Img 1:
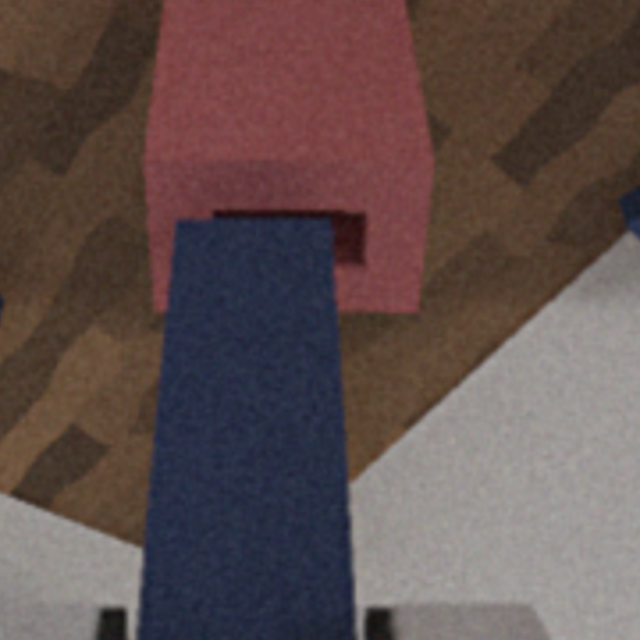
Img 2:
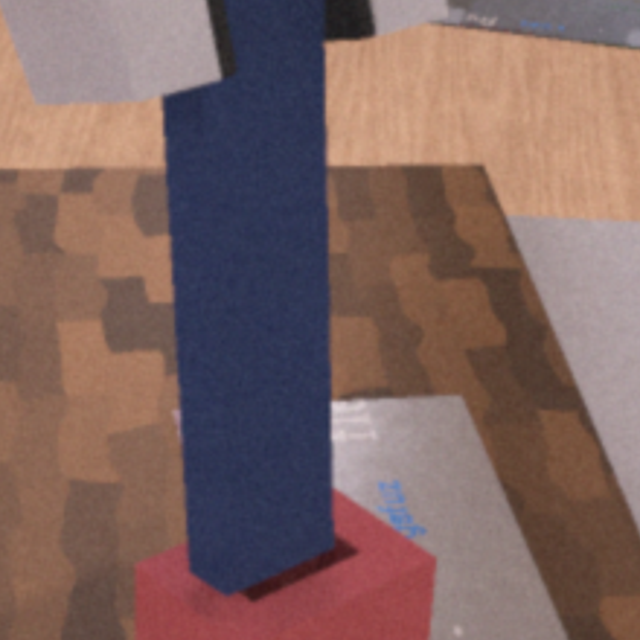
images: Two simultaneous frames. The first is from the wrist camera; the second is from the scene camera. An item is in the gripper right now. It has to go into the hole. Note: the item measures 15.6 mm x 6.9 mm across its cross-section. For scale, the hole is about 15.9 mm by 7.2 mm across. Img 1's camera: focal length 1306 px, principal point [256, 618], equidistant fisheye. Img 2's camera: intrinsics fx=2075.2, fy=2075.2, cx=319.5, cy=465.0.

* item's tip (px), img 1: [253, 246]
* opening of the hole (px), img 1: [287, 239]
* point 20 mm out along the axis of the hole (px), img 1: [290, 371]
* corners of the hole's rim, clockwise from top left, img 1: [209, 211], [366, 212], [362, 266], [211, 265]
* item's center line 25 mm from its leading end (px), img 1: [250, 400]
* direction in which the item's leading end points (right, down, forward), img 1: [0.01, -0.76, 0.65]
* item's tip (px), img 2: [262, 559]
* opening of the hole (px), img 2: [287, 560]
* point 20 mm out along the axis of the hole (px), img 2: [293, 412]
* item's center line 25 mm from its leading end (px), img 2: [254, 362]
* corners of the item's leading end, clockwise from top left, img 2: [189, 572], [295, 525], [334, 547], [226, 596]
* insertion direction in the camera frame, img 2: [-0.04, 0.84, 0.54]
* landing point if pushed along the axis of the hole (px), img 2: [261, 570]
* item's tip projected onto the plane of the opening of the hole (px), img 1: [253, 237]
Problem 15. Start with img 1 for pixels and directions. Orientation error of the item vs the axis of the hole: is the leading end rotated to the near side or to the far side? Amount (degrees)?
5° to the far side
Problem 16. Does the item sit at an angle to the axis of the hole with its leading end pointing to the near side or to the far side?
far side
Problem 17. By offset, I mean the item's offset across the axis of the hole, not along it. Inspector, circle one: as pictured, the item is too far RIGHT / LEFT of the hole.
Left
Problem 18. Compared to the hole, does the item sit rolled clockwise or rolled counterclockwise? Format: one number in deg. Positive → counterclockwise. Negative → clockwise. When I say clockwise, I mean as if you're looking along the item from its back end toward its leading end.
0
